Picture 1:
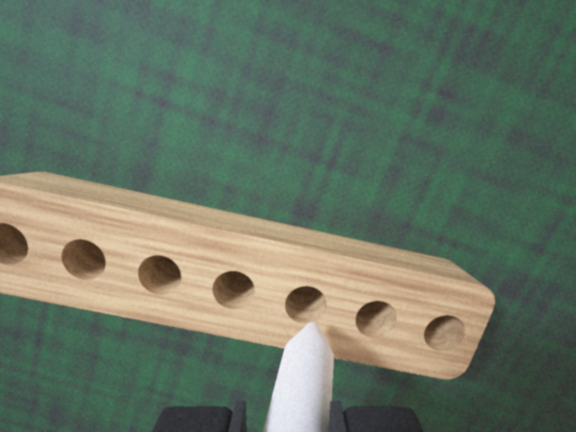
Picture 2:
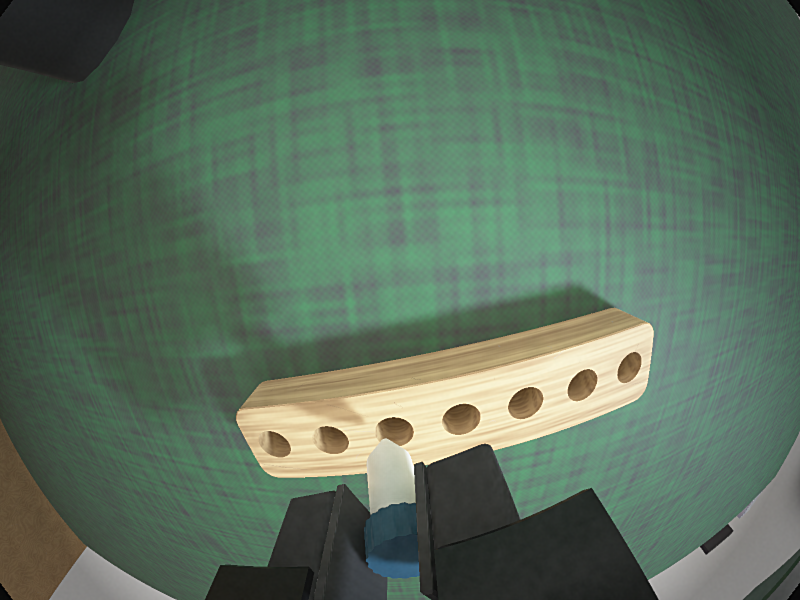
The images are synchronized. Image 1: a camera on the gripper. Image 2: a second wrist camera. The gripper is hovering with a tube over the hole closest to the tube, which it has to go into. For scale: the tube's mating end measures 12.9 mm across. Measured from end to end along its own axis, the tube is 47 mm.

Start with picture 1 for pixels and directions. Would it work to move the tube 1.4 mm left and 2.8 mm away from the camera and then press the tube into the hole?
No. That move goes the wrong way. Swing the tube's back end 11° right and 3° toward the camera, pivoting on its tip. Move the tube 1.4 mm left and 2.8 mm toward the camera. Then guide it straight in.
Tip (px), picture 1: (313, 326)
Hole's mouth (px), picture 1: (305, 305)
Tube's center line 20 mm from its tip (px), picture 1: (304, 383)
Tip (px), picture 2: (385, 442)
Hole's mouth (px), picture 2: (394, 432)
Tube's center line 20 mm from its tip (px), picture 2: (392, 480)
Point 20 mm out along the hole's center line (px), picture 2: (393, 473)
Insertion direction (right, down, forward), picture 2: [0.00, -0.24, 0.97]
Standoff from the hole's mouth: 7.5 mm
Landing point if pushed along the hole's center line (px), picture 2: (386, 428)
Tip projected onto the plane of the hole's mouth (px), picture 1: (311, 312)
